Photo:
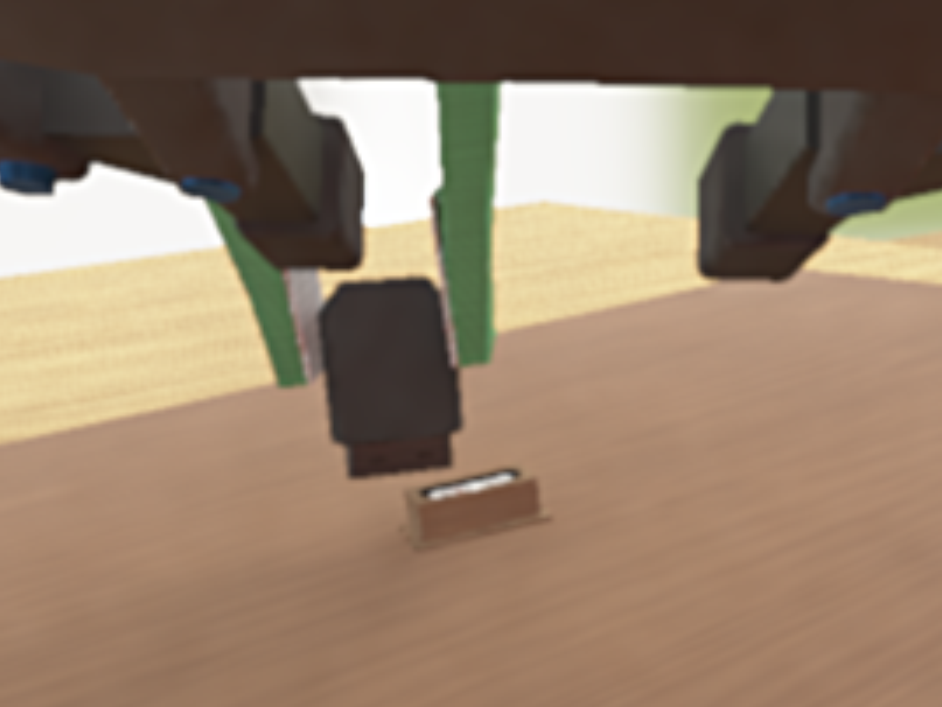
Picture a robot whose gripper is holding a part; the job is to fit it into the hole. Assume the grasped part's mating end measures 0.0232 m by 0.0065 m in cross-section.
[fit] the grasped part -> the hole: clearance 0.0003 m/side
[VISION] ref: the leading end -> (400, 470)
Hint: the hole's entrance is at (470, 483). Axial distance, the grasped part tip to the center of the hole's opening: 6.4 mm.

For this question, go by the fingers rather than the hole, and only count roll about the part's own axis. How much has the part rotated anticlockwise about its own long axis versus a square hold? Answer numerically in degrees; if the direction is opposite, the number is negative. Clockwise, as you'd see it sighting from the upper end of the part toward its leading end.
16.5
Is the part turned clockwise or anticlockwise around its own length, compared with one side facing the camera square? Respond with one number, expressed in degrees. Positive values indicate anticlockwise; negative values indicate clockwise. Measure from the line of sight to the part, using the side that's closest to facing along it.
6.0
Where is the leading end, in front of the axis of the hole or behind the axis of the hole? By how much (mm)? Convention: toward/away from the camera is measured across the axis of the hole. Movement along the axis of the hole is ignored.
Can't tell exactly from this view: probably between 5.0 mm in front and 5.0 mm behind. I'd look again from closer, or from another side.
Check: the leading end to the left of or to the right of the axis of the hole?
Left
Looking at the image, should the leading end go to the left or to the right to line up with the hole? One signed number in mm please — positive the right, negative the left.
14.9
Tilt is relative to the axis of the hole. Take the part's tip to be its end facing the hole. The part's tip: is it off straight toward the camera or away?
Toward, by 3.3°.
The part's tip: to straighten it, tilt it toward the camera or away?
Away, by 3.3°.
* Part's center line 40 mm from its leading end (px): (384, 286)
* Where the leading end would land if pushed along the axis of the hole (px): (404, 497)
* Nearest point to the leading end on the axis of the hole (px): (467, 456)
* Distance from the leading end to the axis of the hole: 15.3 mm
